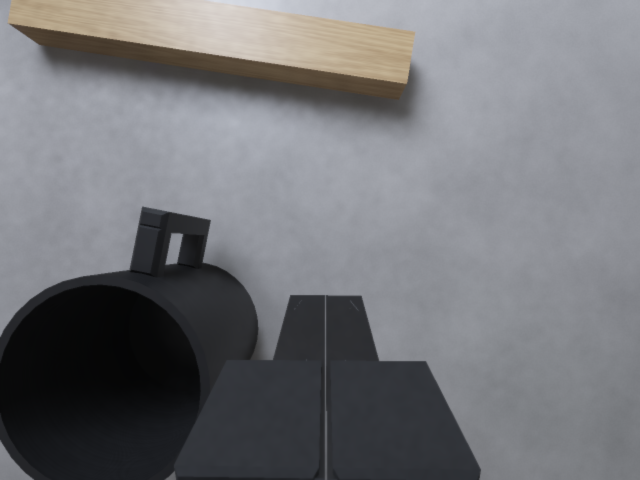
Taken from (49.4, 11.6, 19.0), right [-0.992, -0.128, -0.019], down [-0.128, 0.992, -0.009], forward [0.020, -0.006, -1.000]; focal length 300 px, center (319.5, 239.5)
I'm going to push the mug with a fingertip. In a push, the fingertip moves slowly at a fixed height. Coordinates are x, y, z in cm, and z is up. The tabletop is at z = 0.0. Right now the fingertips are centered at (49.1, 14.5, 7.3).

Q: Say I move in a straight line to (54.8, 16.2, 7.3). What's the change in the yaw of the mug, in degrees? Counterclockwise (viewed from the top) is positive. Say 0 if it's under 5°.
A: 0

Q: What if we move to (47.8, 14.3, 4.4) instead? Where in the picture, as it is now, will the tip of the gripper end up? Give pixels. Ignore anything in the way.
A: (351, 302)

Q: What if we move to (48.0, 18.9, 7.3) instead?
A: (339, 433)

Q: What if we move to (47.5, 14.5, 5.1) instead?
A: (359, 309)

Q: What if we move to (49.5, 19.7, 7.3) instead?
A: (296, 447)
